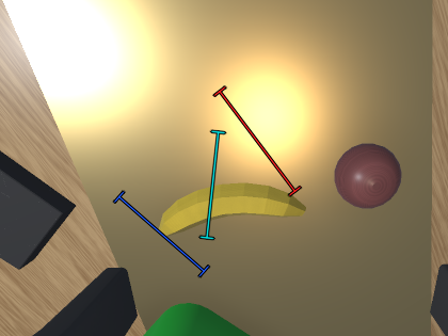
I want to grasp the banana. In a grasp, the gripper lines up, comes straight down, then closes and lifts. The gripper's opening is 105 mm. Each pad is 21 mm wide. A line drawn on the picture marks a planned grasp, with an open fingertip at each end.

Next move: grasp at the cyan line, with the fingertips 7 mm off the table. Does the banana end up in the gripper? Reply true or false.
true
